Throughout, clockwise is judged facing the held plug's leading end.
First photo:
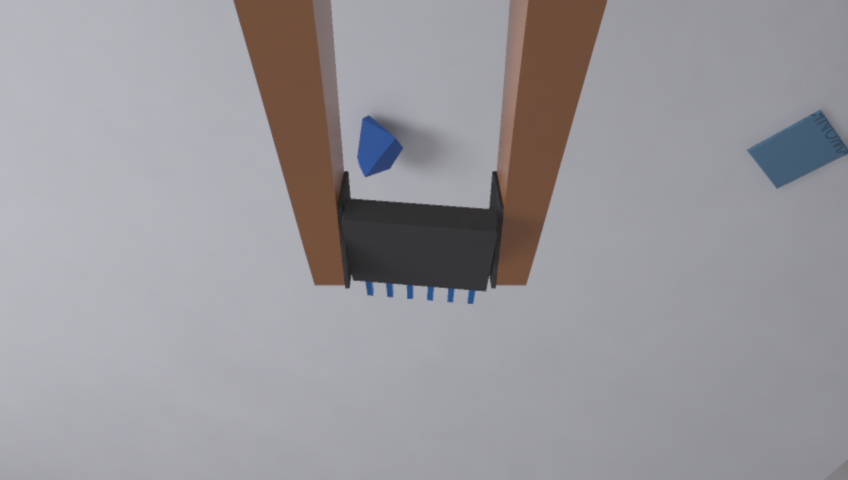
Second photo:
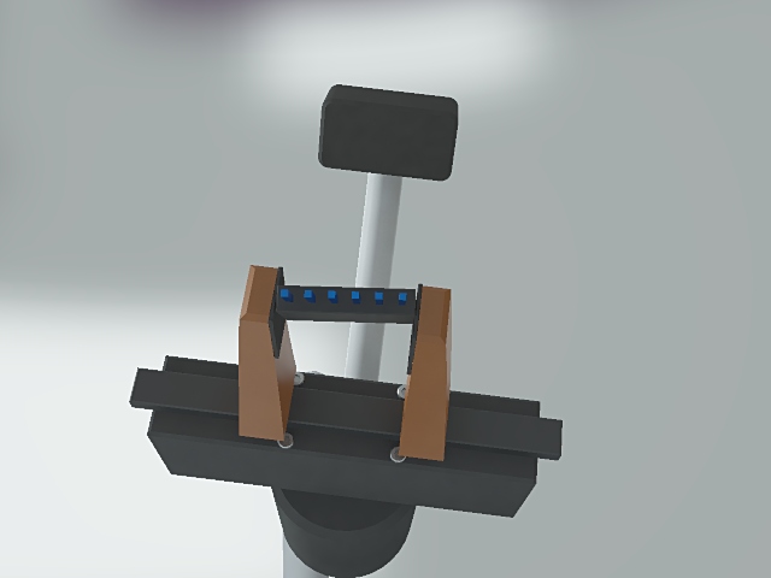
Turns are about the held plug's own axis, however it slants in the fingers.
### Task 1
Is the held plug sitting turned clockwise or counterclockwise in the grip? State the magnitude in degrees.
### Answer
counterclockwise, 5.3°
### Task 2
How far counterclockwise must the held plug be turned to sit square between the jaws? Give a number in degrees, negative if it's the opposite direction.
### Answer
-5.3
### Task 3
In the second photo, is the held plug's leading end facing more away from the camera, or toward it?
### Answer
toward
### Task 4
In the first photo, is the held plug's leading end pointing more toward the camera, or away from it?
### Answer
away
